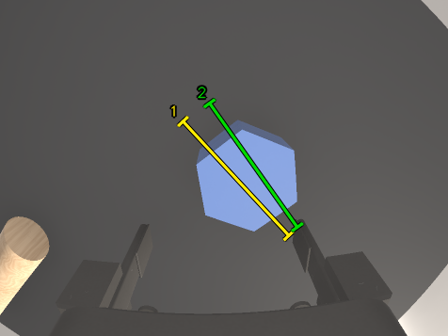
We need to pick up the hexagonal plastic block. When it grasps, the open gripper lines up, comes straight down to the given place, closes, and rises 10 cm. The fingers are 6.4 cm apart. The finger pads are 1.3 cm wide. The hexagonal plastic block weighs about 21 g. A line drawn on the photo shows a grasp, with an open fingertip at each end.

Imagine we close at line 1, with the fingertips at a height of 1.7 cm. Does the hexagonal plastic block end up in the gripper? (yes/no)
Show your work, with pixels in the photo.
Open fingertips: (183, 121) and (288, 235)
Way in: clear.
The fingers overlap it by 0.5 cm from their tips.
Width at the pads: 3.5 cm
Once gripped, the pads press on it head-on.
Weight: about 21 g
Center of mass: (246, 174), 0.3 cm horizontally from the middle of where it's gripped
The pads can hold that.
Answer: yes
